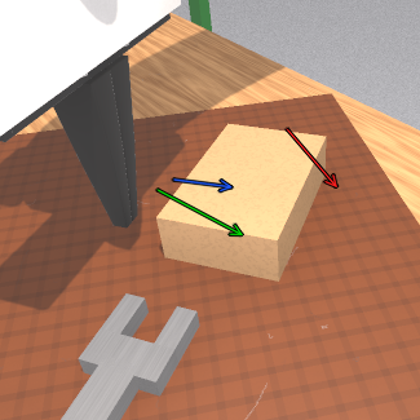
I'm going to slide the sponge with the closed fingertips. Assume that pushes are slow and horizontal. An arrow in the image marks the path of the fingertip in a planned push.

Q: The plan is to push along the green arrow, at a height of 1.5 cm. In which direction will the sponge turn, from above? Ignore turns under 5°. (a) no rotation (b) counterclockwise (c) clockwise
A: b
